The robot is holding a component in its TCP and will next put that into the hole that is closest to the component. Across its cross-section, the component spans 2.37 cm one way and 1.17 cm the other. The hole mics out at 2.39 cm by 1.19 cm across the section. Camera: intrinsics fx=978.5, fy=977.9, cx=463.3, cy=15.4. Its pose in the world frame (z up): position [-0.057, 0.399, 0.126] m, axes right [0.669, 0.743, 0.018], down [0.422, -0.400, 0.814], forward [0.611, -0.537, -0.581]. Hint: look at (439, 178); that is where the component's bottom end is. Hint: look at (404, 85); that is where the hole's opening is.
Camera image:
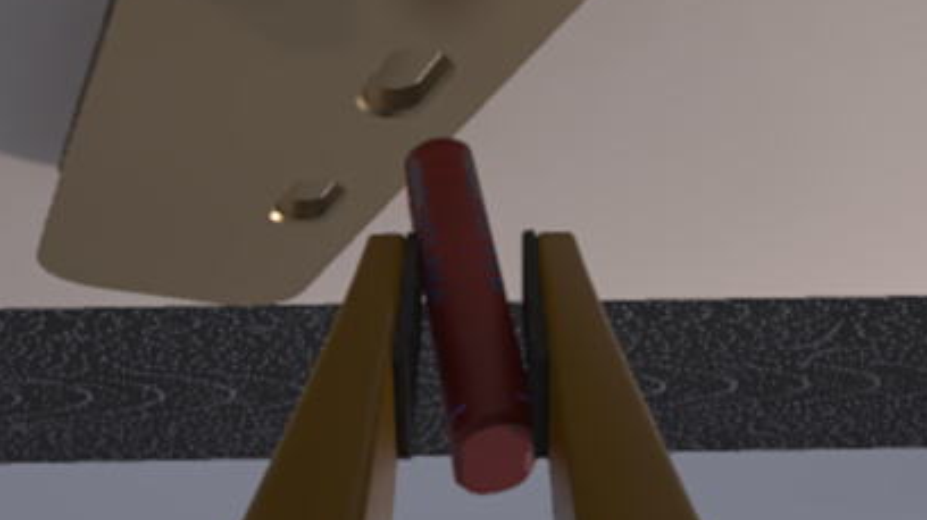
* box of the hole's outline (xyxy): [361, 51, 449, 115]
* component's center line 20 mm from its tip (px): (459, 277)
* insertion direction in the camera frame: [-0.02, -0.81, 0.58]
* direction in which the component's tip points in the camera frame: [-0.18, -0.66, 0.73]
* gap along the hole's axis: 20.1 mm
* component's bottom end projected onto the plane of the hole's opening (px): (438, 78)
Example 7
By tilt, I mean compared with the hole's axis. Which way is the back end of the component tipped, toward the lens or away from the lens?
Toward the lens
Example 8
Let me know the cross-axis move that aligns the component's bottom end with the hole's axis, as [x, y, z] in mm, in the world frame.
[-2.7, -6.2, 0.0]
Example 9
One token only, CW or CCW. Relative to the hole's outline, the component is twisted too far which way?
CCW
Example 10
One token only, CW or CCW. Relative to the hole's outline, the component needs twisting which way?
CW
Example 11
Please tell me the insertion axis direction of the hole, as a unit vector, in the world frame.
[0.00, 0.00, -1.00]
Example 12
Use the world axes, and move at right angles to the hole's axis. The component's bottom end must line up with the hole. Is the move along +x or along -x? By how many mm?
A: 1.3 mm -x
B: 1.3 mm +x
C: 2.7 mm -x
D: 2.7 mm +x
C
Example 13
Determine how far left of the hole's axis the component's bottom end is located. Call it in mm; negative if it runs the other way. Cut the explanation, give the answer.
-6.3
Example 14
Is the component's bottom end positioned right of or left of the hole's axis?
right
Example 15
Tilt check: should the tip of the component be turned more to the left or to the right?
right
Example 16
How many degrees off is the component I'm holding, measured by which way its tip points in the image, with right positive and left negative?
-9°
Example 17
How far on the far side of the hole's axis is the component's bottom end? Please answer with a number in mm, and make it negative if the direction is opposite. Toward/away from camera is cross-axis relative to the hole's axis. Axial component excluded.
-2.4
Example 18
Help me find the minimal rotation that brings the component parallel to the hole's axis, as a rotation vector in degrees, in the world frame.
[15, 3, 0]
